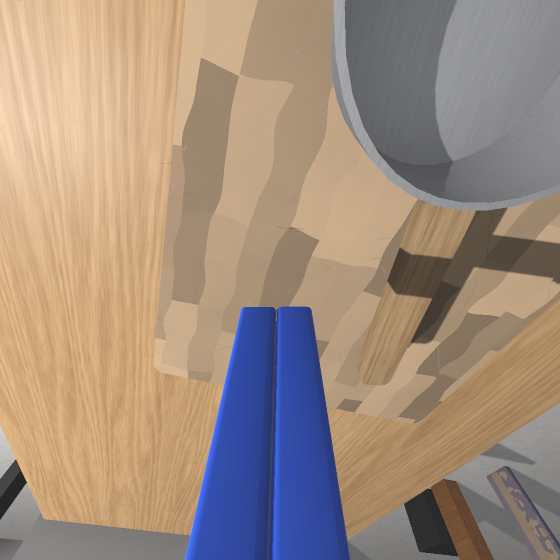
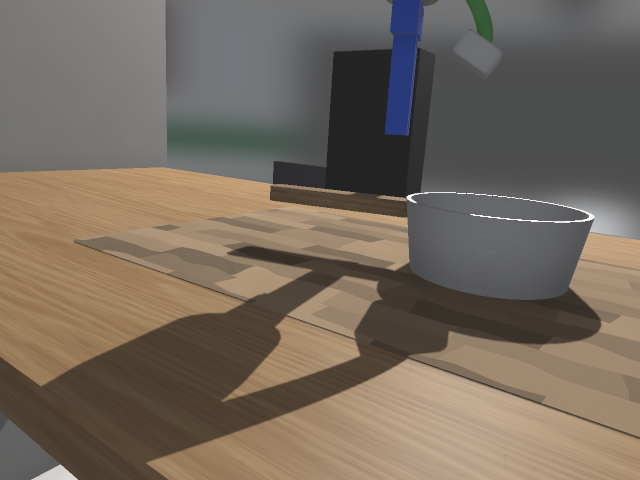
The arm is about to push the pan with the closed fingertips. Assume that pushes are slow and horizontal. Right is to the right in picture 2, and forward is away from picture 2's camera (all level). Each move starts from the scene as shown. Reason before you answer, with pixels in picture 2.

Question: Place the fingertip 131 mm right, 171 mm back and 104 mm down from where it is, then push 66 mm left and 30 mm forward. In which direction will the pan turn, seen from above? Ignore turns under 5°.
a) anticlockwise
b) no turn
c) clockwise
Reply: Center of mass: (477, 246)
Path: (599, 296) to (493, 278)
Looking along the push, its line passes 25 mm left of the center of mass.
Pushing on the left turns it clockwise.
Answer: c

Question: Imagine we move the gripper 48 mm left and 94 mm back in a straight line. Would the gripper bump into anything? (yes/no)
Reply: Path of the gripper's tip: (396, 134) to (356, 132)
Height above the table: 109 mm to 109 mm
Nothing is in the way.
Answer: no

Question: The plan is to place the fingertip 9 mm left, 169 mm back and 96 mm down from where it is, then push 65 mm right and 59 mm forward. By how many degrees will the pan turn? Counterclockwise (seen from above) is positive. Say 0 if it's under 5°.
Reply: Center of mass: (477, 246)
Path: (408, 273) to (472, 256)
Looking along the push, its line passes 2 mm left of the center of mass.
That leaves almost no lever to turn it.
Answer: 0

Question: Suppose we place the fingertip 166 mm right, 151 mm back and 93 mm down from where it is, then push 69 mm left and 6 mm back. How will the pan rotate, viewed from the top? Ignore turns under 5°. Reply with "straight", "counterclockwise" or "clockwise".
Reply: Center of mass: (477, 246)
Path: (634, 276) to (547, 273)
Looking along the push, its line passes 50 mm left of the center of mass.
Pushing on the left turns it clockwise.
Answer: clockwise

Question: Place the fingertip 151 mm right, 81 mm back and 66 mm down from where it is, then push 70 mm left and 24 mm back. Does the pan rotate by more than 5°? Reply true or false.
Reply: Center of mass: (477, 246)
Path: (572, 221) to (505, 222)
Looking along the push, its line passes 2 mm left of the center of mass.
That leaves almost no lever to turn it.
Answer: false

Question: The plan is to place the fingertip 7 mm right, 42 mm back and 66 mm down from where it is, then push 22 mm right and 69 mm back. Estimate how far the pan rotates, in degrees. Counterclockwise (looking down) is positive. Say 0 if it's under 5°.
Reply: Center of mass: (477, 246)
Path: (404, 205) to (444, 219)
Looking along the push, its line passes 29 mm right of the center of mass.
Pushing on the right turns it counterclockwise.
Answer: 27

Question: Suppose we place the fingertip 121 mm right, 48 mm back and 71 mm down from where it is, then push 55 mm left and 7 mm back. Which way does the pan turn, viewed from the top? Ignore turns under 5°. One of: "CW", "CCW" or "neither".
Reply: Center of mass: (477, 246)
Path: (522, 219) to (467, 217)
Looking along the push, its line passes 54 mm right of the center of mass.
Pushing on the right turns it counterclockwise.
Answer: CCW

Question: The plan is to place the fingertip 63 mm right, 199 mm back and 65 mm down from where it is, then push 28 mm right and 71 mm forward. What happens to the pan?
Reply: Center of mass: (477, 246)
Path: (532, 247) to (529, 228)
Looking along the push, its line passes 37 mm right of the center of mass.
Pushing on the right turns it counterclockwise.
Answer: It slides, and turns counterclockwise by about 25° (seen from above).
